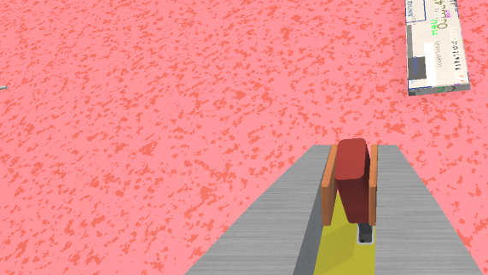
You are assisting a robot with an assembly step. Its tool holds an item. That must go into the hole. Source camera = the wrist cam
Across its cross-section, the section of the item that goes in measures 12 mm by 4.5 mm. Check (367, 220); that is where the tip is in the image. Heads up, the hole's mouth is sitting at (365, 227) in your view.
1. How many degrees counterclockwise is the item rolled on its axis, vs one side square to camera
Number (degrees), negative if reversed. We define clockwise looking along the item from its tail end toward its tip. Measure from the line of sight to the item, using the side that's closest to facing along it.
-15
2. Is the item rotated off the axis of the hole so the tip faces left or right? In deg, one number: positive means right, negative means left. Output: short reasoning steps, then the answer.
Tip at (367, 220)
30 mm back along its center line: (354, 171)
If it were straight, that would be at (372, 181)
The difference has a component of 19.4 px left
At about 2.9 px/mm, that's 19.4 / 2.9 = 6.7 mm
Its tail end leans asin(6.7 / 30) = 13° that way, so its tip points right
So: 13
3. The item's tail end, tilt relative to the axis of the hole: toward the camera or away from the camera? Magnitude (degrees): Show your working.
Tip at (367, 220)
30 mm back along its center line: (354, 171)
If it were straight, that would be at (372, 181)
The difference has a component of 8.9 px away from the camera
At about 2.55 px/mm, that's 8.9 / 2.55 = 3.5 mm
Its tail end leans asin(3.5 / 30) = 7° that way, so its tip points toward the camera
So: away, 7°
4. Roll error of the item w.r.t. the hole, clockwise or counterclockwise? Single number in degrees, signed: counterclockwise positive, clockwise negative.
0
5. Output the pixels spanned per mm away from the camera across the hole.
2.4
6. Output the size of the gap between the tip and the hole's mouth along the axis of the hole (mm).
5.7 mm
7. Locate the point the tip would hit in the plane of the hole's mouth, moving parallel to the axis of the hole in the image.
(366, 226)
